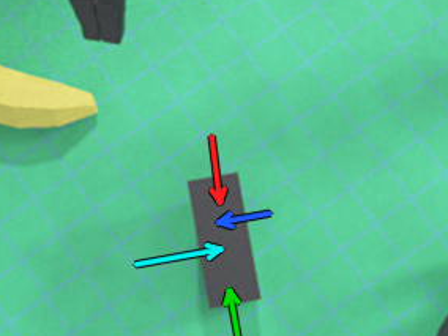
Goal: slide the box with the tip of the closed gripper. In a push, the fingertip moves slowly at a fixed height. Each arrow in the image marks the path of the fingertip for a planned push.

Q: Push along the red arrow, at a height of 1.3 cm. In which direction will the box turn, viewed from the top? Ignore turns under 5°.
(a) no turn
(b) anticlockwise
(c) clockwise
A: a
